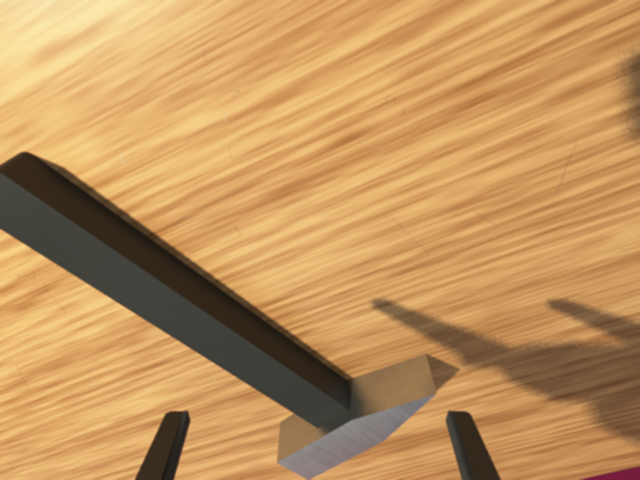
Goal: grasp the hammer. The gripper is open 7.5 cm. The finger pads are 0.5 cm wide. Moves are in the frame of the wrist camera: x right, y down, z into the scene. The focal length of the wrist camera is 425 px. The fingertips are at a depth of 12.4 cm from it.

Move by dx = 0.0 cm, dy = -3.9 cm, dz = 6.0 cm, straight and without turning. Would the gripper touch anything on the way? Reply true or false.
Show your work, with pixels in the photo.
Path of the gripper's tip: [318, 415] to [318, 269]
Height above the table: 9.4 cm to 2.3 cm
Nothing is in the way.
Answer: false
